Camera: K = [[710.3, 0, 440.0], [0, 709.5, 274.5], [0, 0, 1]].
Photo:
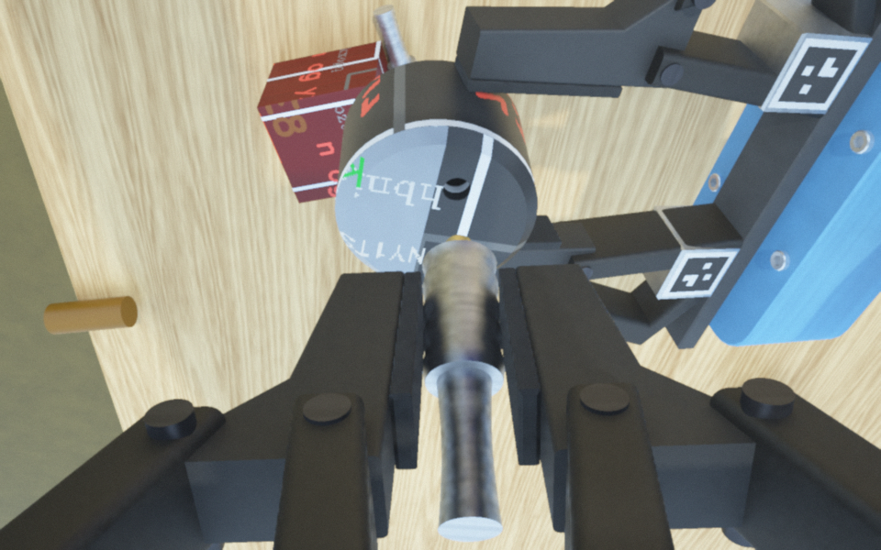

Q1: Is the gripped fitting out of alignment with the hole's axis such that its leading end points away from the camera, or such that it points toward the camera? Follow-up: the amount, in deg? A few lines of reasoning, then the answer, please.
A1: Leading end at (458, 243)
30 mm back along its center line: (465, 409)
If it were straight, that would be at (471, 395)
The difference has a component of 14.3 px away from the camera
At about 4.62 px/mm, that's 14.3 / 4.62 = 3.1 mm
Its tail end leans asin(3.1 / 30) = 6° that way, so its leading end points toward the camera
So: Toward, 6°
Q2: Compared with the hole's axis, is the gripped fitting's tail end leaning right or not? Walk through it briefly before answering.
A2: Leading end at (458, 243)
30 mm back along its center line: (465, 409)
If it were straight, that would be at (471, 395)
The difference has a component of 7.7 px left
At about 7.68 px/mm, that's 7.7 / 7.68 = 1.0 mm
Its tail end leans asin(1.0 / 30) = 2° that way, so its leading end points right
So: No
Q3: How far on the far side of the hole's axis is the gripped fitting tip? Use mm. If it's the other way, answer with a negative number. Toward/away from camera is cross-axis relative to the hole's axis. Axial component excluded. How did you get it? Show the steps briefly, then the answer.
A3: Leading end at (458, 243), hole at (456, 189)
Gap along the axis ≈ 16.2 mm
Pushed straight in, it lands at (453, 183)
Its miss has a component of 6.1 px toward the camera
Scale that way ≈ 4.59 px/mm
Offset = 6.1 / 4.59 = 1.3 mm
So: -1.3
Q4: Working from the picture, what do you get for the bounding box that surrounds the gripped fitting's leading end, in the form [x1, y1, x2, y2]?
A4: [445, 234, 472, 252]
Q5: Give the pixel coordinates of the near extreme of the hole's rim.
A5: (455, 178)
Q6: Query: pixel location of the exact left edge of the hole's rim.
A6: (443, 190)
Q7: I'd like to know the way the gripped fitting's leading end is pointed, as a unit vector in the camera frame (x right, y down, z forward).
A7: [-0.01, -0.76, 0.65]
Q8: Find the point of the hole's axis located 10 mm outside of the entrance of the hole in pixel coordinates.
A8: (460, 225)
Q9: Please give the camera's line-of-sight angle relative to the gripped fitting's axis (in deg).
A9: 47°
